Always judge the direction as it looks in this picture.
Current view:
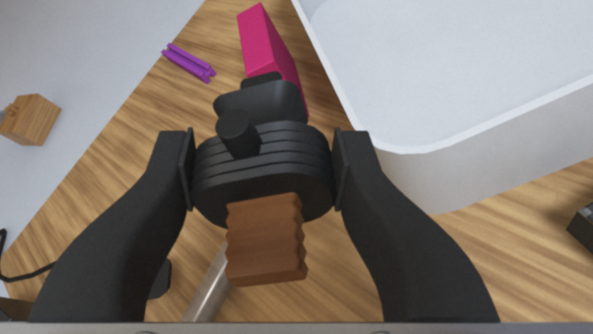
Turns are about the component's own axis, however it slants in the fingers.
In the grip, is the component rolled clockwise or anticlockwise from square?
anticlockwise
